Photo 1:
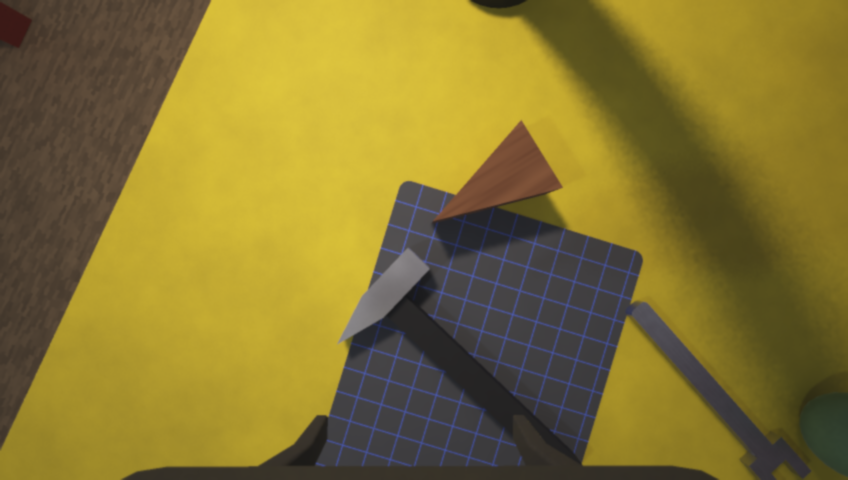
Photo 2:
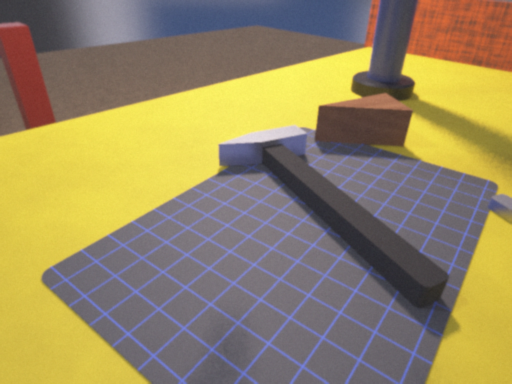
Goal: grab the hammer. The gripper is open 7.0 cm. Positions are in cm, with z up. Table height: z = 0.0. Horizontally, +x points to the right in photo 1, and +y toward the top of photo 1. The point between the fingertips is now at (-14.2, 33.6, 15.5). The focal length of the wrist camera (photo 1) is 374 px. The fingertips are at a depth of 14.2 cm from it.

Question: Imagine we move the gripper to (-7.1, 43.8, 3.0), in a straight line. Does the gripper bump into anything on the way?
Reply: Yes

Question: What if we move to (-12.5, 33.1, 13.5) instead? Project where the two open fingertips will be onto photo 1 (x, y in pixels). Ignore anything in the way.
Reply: (378, 418) and (539, 417)

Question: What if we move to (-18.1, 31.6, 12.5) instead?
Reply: (257, 440) and (410, 439)

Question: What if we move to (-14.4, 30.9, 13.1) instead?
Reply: (336, 461) and (494, 461)

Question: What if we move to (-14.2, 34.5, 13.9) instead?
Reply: (337, 389) and (503, 389)

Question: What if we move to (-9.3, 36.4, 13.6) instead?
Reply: (452, 341) and (614, 341)

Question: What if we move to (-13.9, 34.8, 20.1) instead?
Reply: (293, 469) and (566, 469)

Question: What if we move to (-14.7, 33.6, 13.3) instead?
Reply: (327, 402) and (487, 402)

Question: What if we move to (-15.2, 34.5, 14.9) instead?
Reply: (304, 399) and (482, 399)
